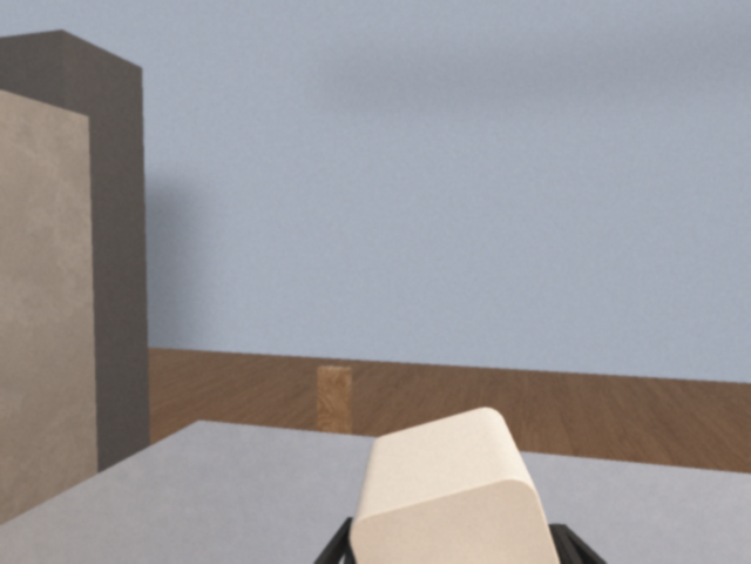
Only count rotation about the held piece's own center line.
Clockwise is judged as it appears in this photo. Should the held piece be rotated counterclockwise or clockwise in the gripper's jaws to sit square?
Clockwise

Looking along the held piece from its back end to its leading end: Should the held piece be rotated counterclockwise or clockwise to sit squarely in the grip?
Clockwise

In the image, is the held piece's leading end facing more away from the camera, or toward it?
Away

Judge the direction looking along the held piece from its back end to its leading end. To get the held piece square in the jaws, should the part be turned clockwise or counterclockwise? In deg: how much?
Clockwise, 18.0°
